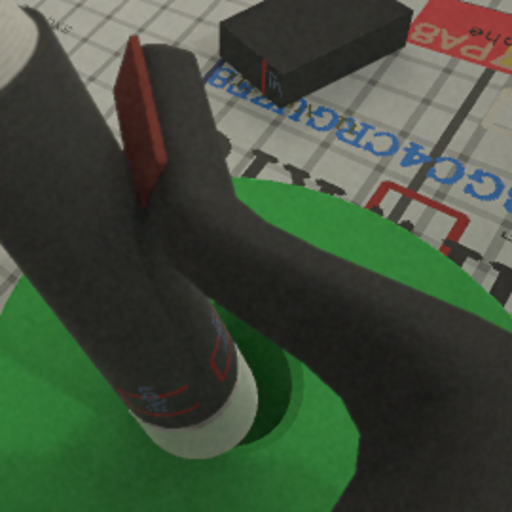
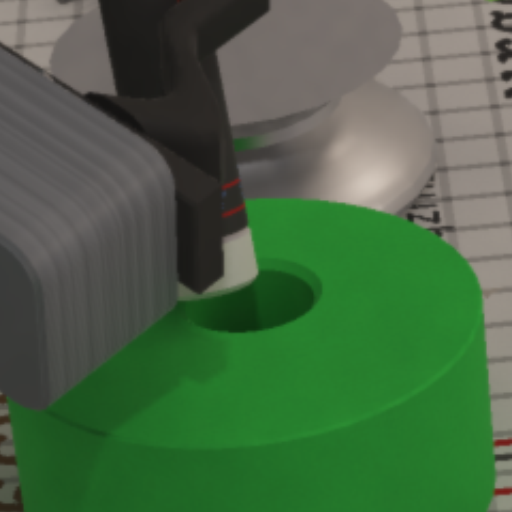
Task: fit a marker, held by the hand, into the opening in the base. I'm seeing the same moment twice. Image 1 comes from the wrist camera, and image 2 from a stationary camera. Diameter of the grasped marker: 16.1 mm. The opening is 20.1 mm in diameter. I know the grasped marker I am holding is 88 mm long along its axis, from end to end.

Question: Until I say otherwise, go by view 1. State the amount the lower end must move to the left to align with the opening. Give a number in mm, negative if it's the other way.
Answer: -2.3

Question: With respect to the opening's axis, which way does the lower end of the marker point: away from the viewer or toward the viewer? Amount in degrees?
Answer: Toward, 5.8 degrees

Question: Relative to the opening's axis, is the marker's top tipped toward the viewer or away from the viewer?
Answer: Away

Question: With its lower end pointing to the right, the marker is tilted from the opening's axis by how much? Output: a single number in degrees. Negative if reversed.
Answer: 17.1

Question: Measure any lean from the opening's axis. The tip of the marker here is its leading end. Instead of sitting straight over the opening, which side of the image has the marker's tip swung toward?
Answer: Right

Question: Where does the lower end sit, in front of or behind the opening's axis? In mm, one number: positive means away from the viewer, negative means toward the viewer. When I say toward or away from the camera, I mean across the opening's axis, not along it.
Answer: -5.8

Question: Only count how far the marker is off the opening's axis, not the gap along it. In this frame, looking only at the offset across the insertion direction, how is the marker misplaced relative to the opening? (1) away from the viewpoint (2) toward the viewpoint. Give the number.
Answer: 2
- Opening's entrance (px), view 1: [213, 364]
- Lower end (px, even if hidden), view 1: [196, 398]
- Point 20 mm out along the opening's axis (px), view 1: [211, 295]
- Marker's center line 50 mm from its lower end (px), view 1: [26, 145]
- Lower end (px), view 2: [207, 288]
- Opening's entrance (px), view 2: [248, 294]
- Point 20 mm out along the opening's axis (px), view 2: [235, 180]
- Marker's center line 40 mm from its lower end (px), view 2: [158, 33]
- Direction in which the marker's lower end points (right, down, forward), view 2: [0.18, 0.96, 0.20]
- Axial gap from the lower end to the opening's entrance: 2.5 mm
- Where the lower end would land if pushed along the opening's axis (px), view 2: [209, 302]
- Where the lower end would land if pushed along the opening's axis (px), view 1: [197, 405]
